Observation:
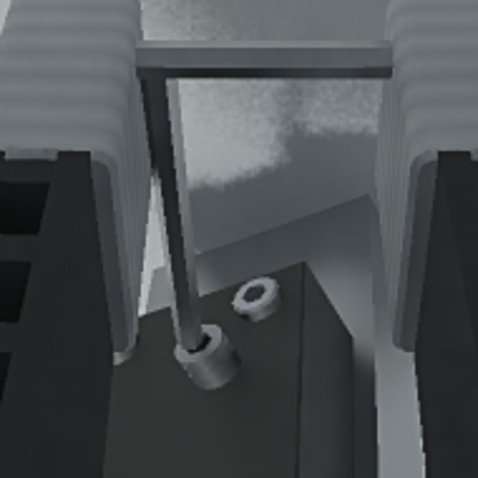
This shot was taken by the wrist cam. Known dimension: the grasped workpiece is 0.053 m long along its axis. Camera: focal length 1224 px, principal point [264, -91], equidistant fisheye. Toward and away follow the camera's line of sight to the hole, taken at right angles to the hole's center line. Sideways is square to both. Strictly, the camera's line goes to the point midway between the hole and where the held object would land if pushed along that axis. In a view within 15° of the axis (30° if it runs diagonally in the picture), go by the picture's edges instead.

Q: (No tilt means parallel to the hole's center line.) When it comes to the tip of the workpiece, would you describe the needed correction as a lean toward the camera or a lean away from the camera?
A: Toward

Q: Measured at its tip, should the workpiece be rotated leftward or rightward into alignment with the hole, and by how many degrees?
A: Rightward, 11°

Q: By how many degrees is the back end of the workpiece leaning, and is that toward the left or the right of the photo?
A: 11°, toward the right.
